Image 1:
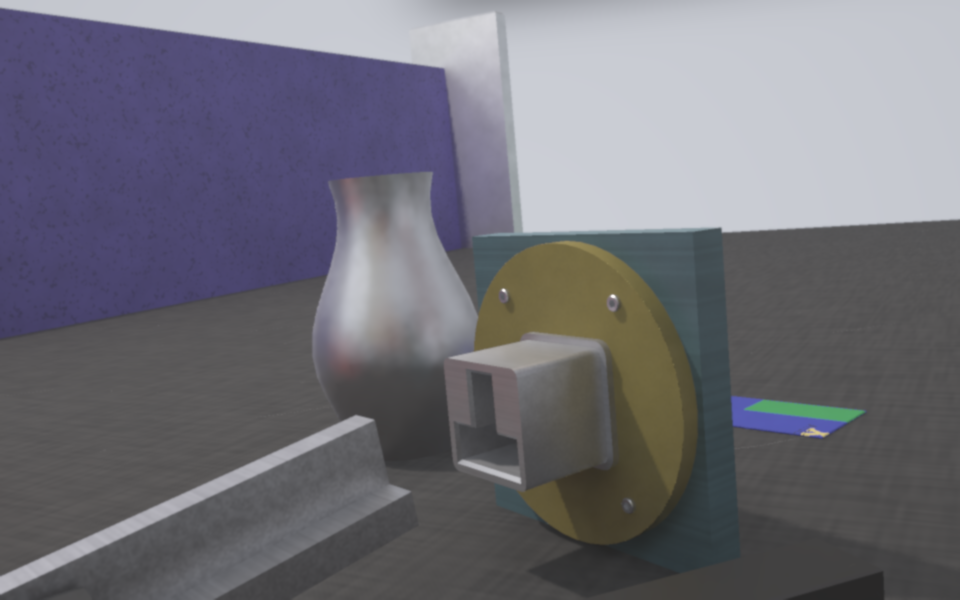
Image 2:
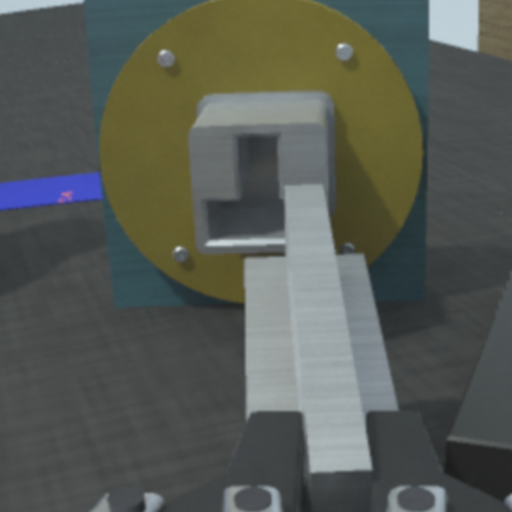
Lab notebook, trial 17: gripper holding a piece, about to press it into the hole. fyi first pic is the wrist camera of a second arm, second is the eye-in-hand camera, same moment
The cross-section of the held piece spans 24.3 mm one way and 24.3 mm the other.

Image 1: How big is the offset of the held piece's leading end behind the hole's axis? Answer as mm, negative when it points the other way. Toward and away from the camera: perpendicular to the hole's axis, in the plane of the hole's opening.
-12
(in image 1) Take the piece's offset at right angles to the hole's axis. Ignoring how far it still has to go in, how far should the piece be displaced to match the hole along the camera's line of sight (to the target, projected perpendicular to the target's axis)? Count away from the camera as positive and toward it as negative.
+12 mm
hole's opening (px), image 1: (483, 422)
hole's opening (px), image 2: (259, 189)
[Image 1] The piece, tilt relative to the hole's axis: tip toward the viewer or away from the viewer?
away
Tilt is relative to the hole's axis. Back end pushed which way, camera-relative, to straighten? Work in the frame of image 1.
Away from the camera.
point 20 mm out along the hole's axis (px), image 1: (421, 439)
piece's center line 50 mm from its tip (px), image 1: (174, 568)
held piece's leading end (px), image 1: (376, 466)
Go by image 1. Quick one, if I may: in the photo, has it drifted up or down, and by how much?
Down, 3 mm
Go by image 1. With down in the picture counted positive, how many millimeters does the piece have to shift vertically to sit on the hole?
-3 mm
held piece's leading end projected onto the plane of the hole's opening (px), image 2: (309, 185)
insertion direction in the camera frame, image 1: [0.80, -0.14, 0.59]
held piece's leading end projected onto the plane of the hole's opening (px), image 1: (510, 426)
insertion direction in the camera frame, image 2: [0.00, -0.52, 0.85]
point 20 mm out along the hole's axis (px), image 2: (252, 214)
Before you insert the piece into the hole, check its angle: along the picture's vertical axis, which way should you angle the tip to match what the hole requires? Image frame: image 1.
Down
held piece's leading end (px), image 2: (304, 239)
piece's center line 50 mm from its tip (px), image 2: (321, 382)
